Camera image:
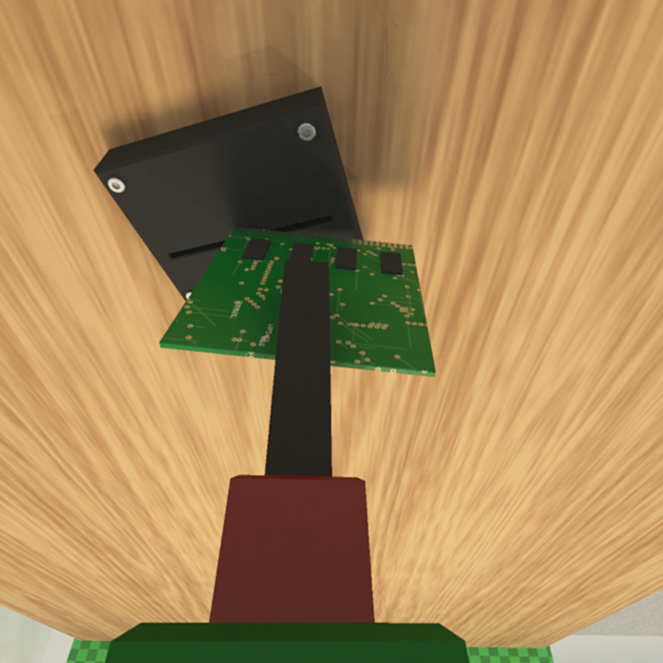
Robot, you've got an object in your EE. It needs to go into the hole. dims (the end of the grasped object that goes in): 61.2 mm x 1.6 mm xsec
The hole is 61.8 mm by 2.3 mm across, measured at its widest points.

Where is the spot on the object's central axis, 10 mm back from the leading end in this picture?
x=320, y=250

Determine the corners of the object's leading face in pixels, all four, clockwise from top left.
x=237, y=226, x=409, y=244, x=408, y=249, x=238, y=231

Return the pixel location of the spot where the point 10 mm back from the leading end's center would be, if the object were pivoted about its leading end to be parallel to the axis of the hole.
x=322, y=256

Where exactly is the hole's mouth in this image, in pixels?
x=247, y=238

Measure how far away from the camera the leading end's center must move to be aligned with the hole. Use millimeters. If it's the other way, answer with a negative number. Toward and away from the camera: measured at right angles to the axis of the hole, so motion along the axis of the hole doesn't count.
7.4

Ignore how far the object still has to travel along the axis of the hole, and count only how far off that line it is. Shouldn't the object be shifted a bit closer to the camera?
No

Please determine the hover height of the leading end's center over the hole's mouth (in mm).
2.5

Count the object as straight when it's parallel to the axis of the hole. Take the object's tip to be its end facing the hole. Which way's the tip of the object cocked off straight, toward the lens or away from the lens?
Away

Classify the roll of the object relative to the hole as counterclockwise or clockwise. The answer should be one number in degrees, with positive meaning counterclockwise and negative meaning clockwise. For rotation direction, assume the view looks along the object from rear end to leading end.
-20

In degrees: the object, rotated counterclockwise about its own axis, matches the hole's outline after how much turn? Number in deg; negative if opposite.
20

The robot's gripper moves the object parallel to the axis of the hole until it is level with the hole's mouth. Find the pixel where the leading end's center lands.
x=323, y=233

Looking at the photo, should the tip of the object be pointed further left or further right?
It should be pointed further left.

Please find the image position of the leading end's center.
x=323, y=237
